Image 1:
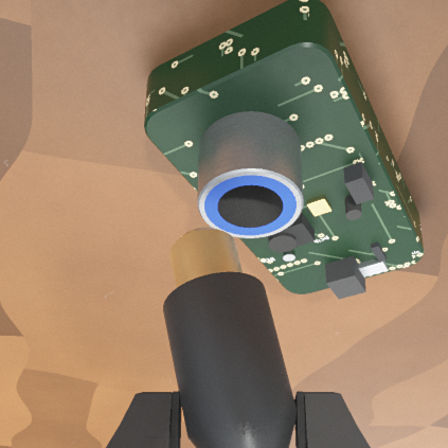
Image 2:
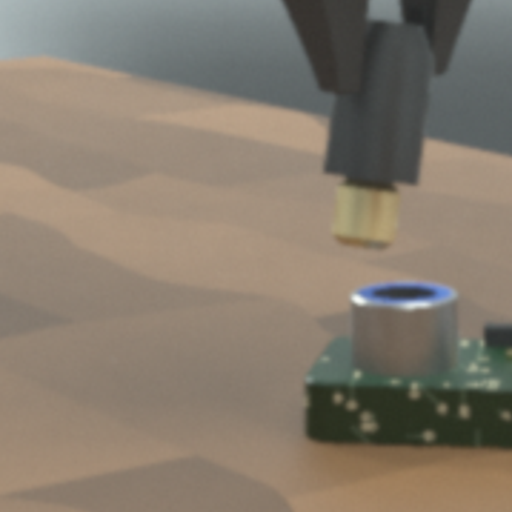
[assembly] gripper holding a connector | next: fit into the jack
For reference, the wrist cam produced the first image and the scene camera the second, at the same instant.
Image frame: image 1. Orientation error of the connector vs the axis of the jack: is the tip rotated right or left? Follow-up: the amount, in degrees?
left, 12.1°
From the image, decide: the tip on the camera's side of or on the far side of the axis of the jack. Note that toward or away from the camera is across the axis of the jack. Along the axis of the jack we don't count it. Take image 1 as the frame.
camera's side
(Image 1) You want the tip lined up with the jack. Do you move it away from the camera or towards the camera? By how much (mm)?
away, 3.1 mm
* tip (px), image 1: (200, 241)
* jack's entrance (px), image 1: (250, 207)
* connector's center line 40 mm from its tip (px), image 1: (242, 425)
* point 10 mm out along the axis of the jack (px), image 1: (250, 247)
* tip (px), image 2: (361, 247)
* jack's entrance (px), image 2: (404, 293)
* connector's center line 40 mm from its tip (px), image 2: (386, 55)
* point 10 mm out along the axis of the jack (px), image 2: (404, 246)
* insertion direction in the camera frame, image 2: [0.01, 1.00, 0.07]
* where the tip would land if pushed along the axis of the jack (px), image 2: (362, 299)
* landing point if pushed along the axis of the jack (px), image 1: (201, 196)
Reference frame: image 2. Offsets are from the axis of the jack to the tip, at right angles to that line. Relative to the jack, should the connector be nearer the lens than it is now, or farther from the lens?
Farther
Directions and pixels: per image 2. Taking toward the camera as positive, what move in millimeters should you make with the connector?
-6.0 mm
